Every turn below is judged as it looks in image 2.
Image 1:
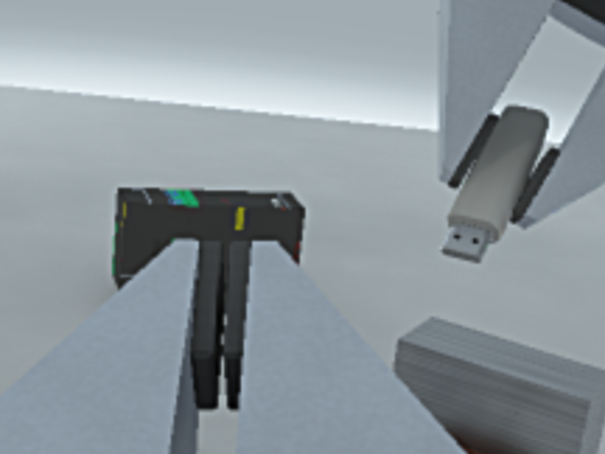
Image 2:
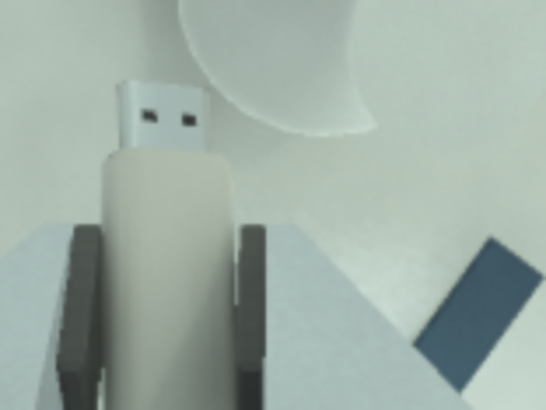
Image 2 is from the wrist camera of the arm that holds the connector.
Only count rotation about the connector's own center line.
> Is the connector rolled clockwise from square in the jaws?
Yes
